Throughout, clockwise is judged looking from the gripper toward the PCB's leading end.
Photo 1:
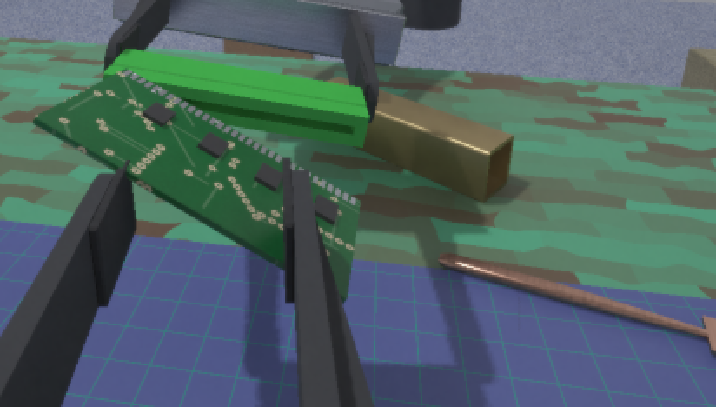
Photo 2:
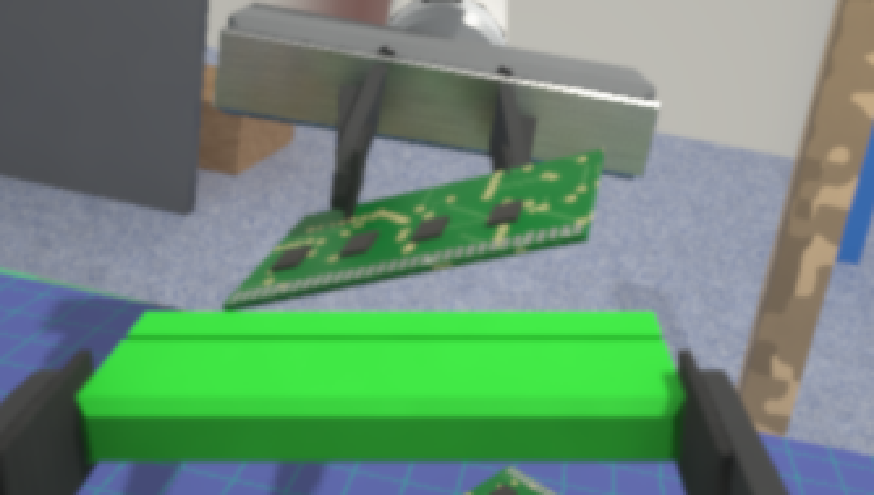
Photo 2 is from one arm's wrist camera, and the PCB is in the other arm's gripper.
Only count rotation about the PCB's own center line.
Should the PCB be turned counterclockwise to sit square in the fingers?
yes
